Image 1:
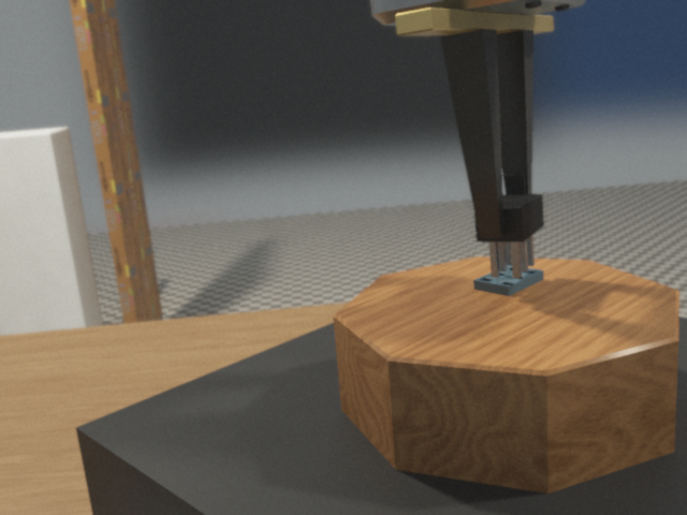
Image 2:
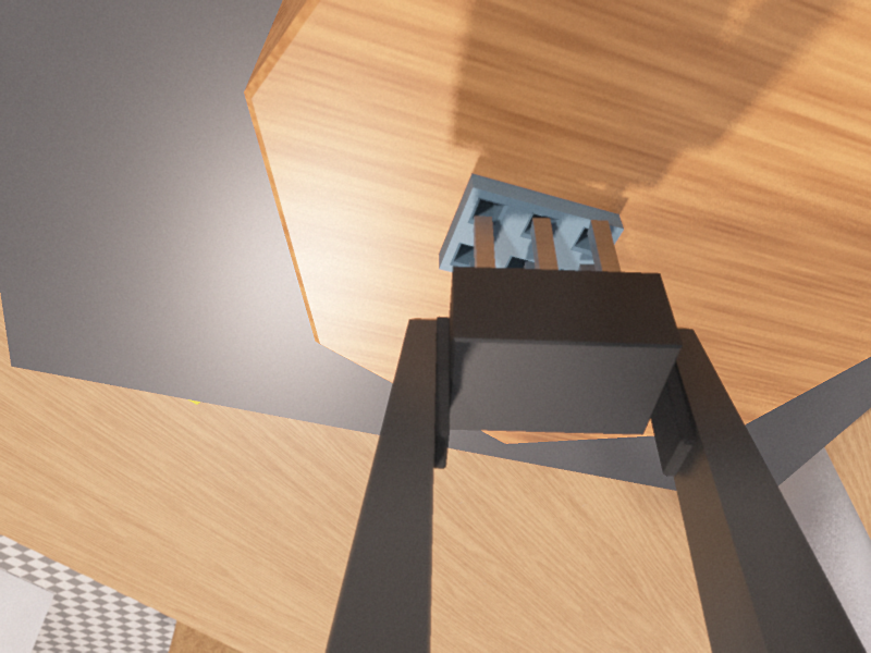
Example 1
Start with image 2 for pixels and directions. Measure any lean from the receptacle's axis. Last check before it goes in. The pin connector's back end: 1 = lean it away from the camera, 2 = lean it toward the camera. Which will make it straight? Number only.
2
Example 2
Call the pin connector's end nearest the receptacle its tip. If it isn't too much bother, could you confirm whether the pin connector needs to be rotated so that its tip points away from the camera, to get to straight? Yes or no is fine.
Yes
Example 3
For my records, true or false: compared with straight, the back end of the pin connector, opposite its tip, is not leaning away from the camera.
False
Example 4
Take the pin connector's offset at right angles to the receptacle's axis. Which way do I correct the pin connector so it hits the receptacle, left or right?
left
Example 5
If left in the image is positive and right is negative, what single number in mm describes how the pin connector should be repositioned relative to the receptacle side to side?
+1.0 mm
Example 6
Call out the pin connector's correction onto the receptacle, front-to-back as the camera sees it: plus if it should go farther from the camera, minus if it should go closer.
+1.7 mm
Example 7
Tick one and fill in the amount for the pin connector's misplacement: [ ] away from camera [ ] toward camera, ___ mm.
Toward camera, 1.7 mm
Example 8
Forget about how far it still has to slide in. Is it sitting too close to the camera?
Yes
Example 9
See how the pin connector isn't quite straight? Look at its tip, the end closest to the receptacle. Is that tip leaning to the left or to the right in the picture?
Right
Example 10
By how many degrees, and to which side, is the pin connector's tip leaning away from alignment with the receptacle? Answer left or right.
2 degrees, right
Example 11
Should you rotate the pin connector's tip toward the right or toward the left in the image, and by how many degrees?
Toward the left, 2°
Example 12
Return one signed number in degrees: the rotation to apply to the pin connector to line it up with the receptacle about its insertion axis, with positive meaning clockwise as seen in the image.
16
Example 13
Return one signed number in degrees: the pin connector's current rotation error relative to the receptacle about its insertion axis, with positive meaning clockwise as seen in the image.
-16
